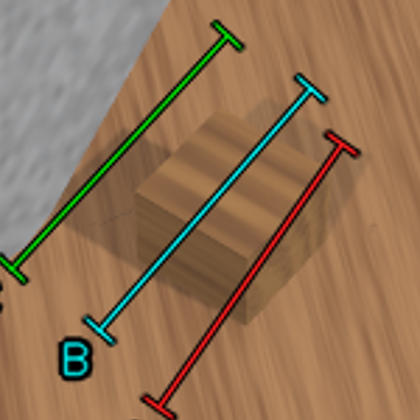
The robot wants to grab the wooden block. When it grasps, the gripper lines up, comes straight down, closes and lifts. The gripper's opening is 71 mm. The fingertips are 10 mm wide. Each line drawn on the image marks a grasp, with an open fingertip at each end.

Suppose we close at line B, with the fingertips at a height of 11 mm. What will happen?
It's held firmly, and lifts cleanly.
